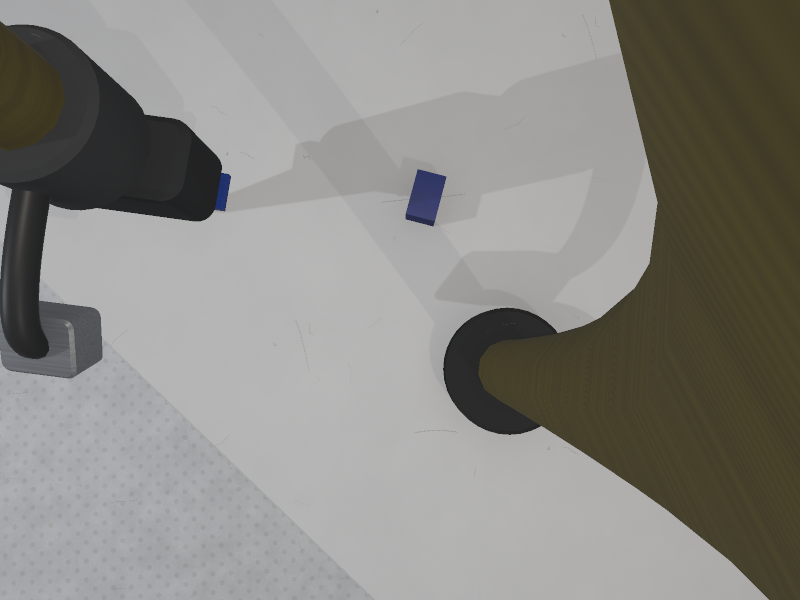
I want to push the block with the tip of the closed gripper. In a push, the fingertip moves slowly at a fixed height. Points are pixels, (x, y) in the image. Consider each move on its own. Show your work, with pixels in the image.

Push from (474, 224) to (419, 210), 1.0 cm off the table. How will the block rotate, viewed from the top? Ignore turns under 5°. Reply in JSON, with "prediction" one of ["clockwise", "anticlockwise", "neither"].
Center of mass: (425, 198)
Looking along the push, its line passes 1.1 cm left of the center of mass.
Pushing on the left turns it clockwise.
Answer: {"prediction": "clockwise"}

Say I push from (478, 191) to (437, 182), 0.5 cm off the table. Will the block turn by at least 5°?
Center of mass: (425, 198)
Looking along the push, its line passes 1.5 cm right of the center of mass.
Pushing on the right turns it counterclockwise.
Answer: Yes
